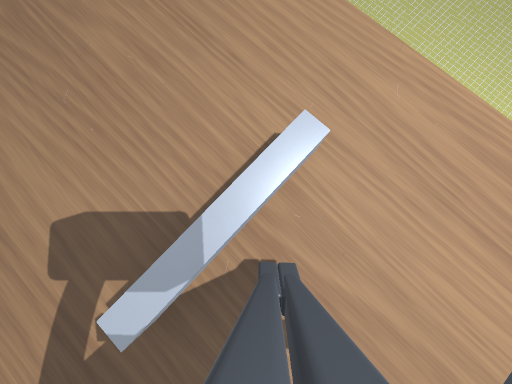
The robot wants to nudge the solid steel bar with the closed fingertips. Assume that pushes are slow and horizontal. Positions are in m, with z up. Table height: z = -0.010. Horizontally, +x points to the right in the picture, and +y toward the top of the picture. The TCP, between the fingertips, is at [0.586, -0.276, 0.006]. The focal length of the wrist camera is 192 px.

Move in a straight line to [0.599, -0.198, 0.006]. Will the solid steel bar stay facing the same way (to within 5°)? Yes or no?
No

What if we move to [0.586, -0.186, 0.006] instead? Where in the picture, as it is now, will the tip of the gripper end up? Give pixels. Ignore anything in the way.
[274, 111]
